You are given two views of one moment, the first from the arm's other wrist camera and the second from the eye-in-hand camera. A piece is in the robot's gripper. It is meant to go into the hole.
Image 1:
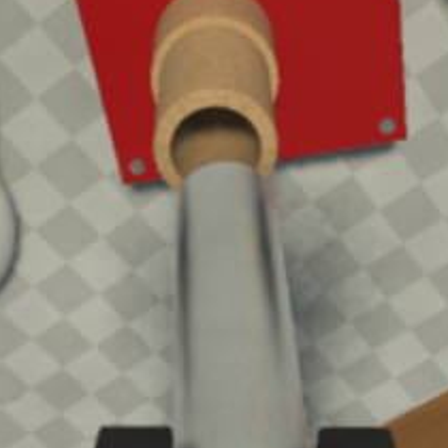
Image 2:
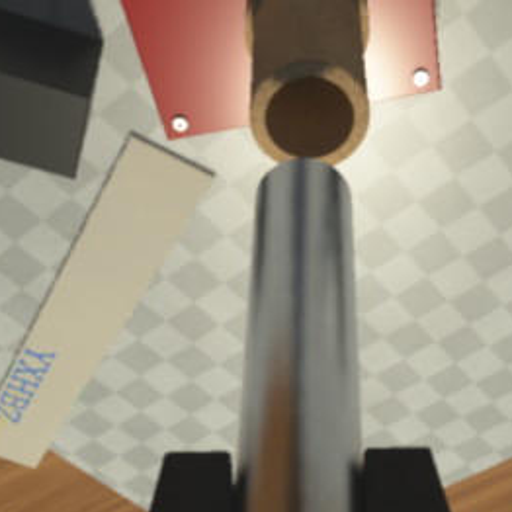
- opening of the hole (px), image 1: (215, 150)
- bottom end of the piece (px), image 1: (225, 208)
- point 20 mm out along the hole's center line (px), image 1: (216, 195)
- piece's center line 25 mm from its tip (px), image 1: (230, 281)
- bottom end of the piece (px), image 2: (303, 201)
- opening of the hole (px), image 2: (309, 119)
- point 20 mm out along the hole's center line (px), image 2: (311, 173)
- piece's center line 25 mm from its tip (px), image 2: (302, 281)
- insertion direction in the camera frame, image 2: [0.00, -0.78, 0.62]
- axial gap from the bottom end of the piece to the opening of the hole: 27.7 mm
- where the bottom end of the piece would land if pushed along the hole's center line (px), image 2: (302, 124)
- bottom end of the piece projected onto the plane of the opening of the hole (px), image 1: (223, 144)
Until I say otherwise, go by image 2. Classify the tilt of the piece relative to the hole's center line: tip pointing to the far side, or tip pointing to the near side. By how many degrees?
far side, 1°
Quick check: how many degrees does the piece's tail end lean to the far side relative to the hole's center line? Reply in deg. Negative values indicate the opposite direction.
-1
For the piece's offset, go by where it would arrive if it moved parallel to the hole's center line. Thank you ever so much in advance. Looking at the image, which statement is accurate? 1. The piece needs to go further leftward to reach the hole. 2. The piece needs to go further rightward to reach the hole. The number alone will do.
2
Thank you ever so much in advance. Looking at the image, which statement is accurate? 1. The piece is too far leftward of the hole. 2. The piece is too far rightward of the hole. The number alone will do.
1
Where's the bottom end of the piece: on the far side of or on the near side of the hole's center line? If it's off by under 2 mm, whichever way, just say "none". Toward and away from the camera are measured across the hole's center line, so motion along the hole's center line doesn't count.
none
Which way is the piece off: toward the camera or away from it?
Away from the camera, 1.3 mm.
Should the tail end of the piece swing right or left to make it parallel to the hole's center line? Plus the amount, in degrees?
right, 1°
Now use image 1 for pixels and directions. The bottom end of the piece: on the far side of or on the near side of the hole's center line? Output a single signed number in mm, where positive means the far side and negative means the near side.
-1.2
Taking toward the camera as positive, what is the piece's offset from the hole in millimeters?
1.2 mm
